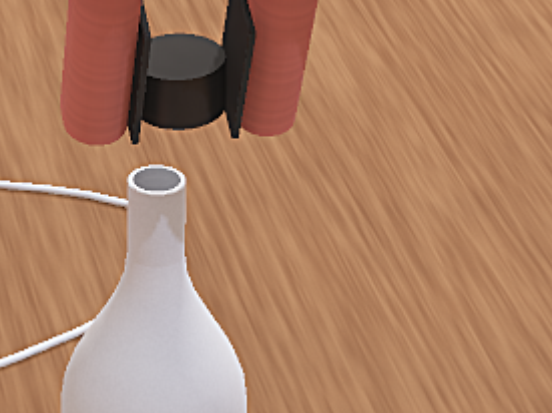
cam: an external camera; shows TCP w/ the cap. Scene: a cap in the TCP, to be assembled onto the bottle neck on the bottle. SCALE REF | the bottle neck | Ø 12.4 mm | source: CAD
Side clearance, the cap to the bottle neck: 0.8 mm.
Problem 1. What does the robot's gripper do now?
Swing the cap's upper end 2° right and 2° away from the camera, pivoting on its leading end. Shift the cap 4.5 mm left and 13.9 mm away from the camera. Then guide it straight on.
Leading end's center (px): (179, 106)
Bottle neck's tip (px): (156, 179)
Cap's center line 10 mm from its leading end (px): (178, 63)
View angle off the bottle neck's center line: 60°
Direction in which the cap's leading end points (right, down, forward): [0.00, 0.82, 0.57]
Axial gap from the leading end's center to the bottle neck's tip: 25.2 mm
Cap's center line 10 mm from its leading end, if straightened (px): (180, 62)
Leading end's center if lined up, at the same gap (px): (157, 73)
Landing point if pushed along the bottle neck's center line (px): (177, 214)
